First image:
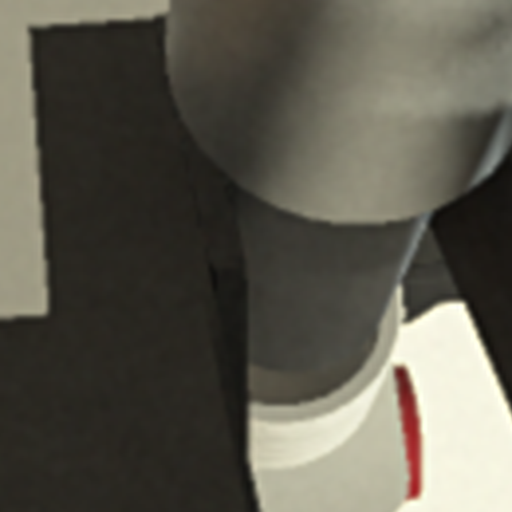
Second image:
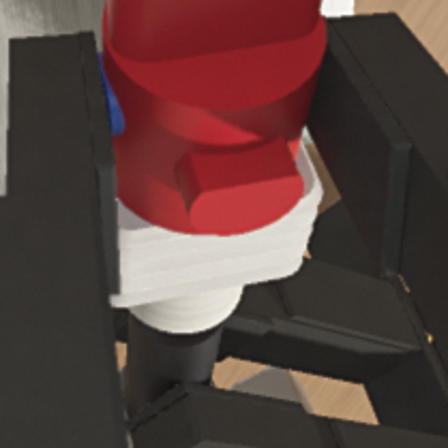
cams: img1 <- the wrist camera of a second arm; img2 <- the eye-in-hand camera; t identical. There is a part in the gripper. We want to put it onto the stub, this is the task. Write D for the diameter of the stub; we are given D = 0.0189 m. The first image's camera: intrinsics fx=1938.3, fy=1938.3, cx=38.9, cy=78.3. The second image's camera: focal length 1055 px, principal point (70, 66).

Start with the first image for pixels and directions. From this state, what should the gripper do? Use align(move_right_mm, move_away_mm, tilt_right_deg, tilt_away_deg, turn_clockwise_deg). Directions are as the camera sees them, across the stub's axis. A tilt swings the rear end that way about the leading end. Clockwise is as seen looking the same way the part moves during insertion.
align(0.2, -0.5, 0, 0, 0)
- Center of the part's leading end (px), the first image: (276, 301)
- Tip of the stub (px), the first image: (287, 270)
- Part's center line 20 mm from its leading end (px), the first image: (261, 361)
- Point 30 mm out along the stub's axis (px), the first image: (261, 363)
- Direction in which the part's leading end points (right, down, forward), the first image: [-0.03, -0.42, -0.91]
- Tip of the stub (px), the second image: (177, 302)
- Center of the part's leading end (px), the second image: (178, 275)
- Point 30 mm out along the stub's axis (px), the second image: (188, 219)
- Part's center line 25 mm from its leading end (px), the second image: (188, 201)
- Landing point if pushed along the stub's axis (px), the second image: (174, 303)
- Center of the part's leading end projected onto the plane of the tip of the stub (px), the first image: (286, 264)
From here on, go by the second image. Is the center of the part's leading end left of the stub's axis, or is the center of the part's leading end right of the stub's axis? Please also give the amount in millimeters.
0.5 mm left
